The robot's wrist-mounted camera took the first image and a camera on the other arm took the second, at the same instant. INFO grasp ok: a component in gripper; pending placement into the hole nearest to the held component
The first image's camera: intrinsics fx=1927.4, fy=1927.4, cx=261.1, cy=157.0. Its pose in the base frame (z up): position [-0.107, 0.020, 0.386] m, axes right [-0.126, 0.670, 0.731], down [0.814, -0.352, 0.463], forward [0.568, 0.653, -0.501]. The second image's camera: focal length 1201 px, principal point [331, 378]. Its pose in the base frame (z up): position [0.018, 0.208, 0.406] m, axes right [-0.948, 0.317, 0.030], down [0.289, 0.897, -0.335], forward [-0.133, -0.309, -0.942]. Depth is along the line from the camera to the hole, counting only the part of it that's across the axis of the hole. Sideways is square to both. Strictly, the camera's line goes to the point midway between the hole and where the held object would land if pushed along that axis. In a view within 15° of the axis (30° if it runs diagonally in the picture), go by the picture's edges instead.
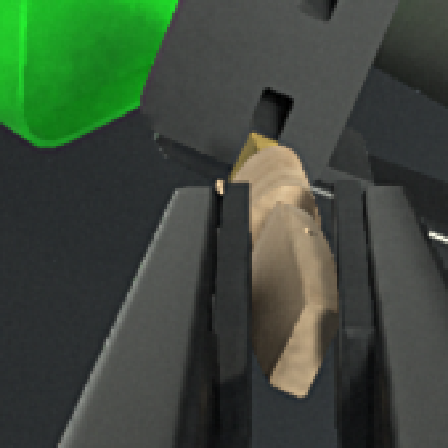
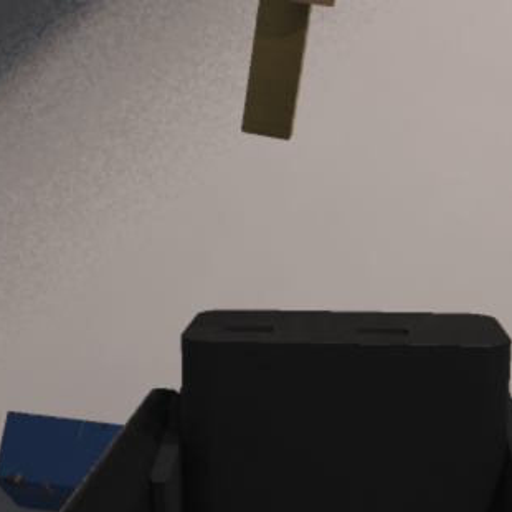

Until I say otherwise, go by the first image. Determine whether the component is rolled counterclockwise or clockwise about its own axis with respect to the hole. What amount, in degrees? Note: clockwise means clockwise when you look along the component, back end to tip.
Clockwise, 3°
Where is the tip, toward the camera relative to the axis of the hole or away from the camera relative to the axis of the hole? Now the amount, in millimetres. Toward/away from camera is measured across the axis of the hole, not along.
Toward, 2.2 mm
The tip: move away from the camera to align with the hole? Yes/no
Yes
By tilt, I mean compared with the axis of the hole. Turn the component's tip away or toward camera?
toward
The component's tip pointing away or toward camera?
away
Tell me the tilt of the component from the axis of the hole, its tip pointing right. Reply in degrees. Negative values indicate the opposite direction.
-8
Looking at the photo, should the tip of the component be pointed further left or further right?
It should be pointed further right.
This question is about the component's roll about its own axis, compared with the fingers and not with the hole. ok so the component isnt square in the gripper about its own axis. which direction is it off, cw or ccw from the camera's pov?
cw
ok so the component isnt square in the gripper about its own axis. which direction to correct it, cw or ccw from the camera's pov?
ccw
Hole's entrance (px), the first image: [270, 117]
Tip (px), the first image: [253, 161]
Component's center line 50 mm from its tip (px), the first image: [297, 319]
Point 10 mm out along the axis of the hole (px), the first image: [258, 145]
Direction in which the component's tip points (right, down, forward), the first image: [-0.07, -0.23, 0.97]
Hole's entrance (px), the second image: [246, 328]
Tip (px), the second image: [266, 134]
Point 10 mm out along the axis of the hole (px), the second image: [246, 239]
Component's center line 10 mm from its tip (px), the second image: [280, 40]
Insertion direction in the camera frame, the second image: [-0.01, 0.98, 0.21]
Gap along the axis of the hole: 21.4 mm
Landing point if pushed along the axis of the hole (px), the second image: [266, 329]
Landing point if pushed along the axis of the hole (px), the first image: [278, 99]
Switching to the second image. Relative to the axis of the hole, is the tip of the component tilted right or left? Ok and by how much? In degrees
Left, 8°
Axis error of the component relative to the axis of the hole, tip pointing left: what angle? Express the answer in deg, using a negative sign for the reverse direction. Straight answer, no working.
8
